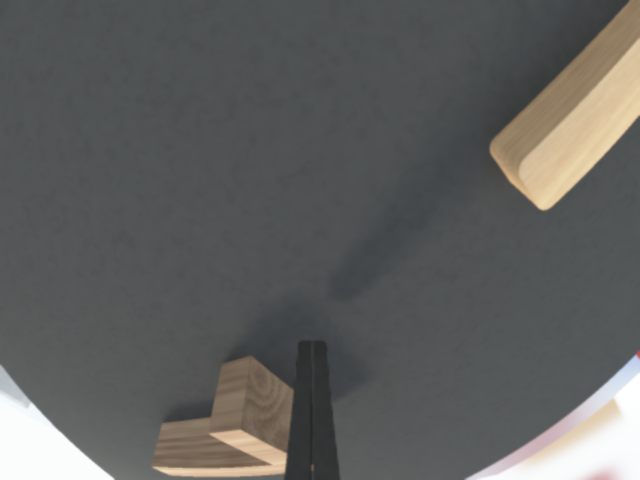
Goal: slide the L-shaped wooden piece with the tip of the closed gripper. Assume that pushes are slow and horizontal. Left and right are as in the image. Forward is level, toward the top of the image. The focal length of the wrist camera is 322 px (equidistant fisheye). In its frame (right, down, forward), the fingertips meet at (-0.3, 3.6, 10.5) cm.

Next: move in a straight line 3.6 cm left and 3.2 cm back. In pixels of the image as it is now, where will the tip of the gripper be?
(228, 388)

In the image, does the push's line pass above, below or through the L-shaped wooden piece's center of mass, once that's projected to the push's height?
Above it

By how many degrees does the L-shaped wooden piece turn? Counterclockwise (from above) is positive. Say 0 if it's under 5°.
11
